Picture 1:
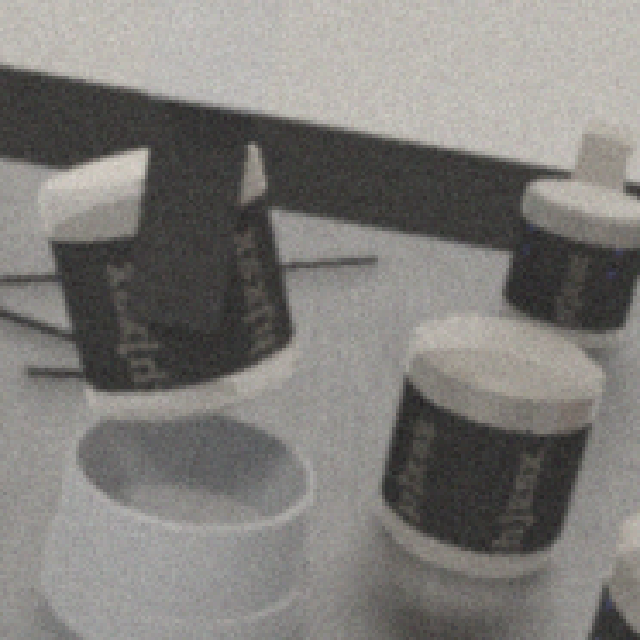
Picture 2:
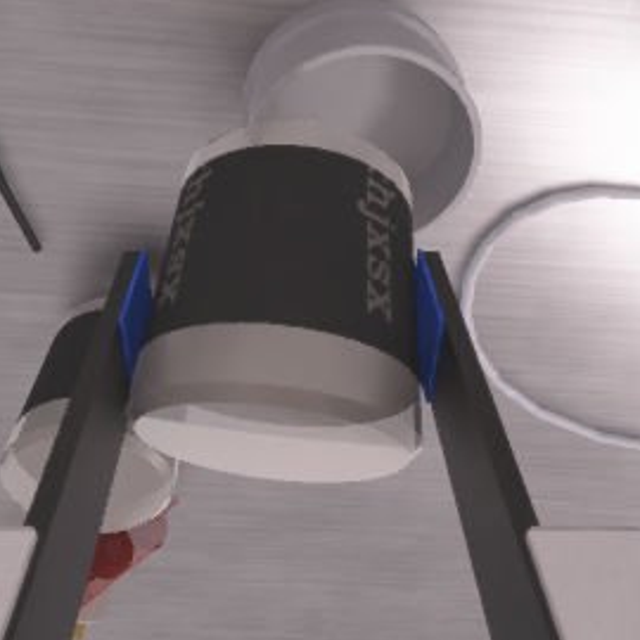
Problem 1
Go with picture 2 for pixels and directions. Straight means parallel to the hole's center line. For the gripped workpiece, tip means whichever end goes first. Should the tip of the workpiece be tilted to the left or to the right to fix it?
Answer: The tip should be tilted to the left.
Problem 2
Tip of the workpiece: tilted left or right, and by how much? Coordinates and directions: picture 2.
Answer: Right by 8.9°
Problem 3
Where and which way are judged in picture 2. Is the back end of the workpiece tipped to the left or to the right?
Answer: left
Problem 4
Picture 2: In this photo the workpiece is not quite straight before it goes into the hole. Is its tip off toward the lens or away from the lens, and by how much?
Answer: Toward the lens, 20.1°
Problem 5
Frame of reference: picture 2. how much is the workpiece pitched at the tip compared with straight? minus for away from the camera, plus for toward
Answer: +20.1°
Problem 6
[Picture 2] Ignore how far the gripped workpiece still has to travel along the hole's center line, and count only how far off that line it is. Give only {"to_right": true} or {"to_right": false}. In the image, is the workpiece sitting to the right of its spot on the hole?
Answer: {"to_right": false}
